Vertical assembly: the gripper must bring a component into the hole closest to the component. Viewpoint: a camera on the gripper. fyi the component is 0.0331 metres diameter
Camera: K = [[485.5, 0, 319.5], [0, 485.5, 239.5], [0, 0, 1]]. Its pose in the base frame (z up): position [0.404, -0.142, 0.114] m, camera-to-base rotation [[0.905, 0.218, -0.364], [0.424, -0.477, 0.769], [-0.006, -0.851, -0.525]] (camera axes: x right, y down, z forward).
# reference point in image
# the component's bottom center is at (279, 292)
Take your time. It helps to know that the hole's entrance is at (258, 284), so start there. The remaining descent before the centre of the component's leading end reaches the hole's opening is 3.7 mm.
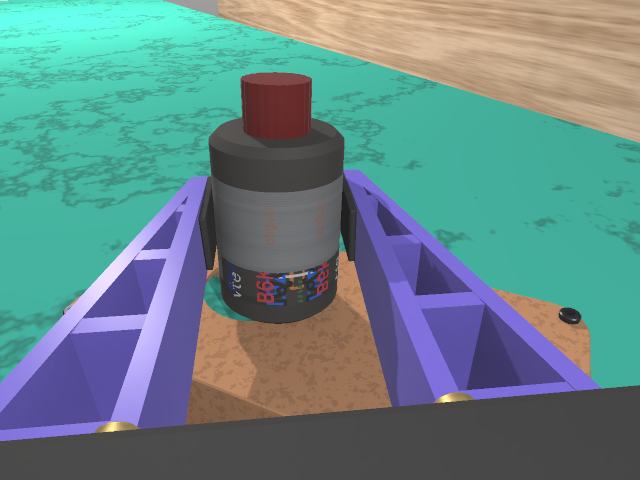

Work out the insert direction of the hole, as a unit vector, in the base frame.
[0.00, 0.00, -1.00]

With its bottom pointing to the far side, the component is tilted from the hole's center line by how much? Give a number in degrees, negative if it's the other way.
-3

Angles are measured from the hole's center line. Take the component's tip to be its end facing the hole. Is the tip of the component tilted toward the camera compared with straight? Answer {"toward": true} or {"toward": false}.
{"toward": true}

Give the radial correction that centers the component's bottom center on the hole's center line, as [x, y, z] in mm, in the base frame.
[-10.3, 5.0, 0.0]

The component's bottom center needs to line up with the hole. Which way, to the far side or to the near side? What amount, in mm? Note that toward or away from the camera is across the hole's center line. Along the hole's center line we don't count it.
Far side, 9.8 mm

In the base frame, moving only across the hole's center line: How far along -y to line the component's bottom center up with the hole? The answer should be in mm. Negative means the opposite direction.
-5.0

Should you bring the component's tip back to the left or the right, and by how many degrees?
The right, 2°

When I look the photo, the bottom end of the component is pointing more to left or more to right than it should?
left

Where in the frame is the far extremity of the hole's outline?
(257, 254)

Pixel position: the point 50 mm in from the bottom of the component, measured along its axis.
(277, 120)

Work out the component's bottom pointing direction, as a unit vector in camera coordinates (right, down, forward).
[-0.03, 0.88, 0.48]

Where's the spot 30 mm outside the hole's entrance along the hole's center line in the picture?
(251, 197)

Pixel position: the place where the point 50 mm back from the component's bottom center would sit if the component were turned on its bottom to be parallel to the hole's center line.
(268, 123)

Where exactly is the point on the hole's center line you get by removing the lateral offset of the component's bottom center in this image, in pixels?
(258, 274)
